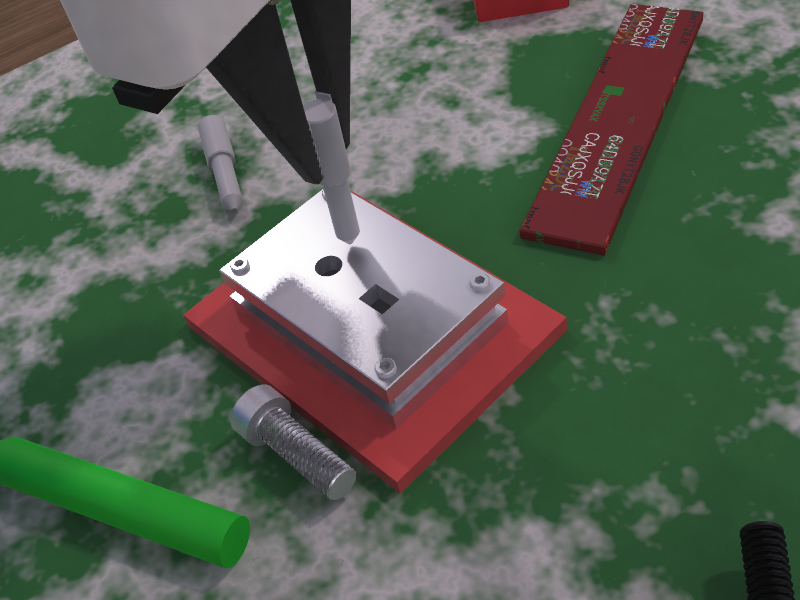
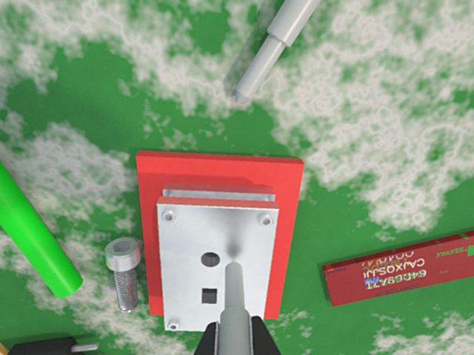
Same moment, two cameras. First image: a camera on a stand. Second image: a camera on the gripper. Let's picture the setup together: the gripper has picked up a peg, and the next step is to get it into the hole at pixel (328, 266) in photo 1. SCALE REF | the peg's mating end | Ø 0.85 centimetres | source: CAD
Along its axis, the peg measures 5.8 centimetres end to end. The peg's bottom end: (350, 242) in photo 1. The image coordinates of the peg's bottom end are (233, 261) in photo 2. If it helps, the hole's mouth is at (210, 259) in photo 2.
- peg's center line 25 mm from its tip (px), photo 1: (336, 189)
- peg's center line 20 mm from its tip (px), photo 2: (234, 293)
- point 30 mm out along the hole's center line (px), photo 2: (205, 310)
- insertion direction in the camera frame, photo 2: [-0.01, -0.44, 0.90]
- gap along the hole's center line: 2 mm
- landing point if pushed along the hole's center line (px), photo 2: (233, 259)
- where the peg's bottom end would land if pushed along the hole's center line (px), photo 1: (351, 245)

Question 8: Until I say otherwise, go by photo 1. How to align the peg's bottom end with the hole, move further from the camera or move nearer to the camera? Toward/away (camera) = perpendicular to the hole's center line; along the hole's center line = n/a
nearer

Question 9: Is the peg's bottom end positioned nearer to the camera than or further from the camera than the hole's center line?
further

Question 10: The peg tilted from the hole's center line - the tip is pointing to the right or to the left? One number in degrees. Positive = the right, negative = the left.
0

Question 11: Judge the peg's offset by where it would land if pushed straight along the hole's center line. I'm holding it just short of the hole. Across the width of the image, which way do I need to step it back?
To the left.

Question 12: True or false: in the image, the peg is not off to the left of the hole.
True

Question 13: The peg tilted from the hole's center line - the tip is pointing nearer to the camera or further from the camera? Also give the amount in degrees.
0°
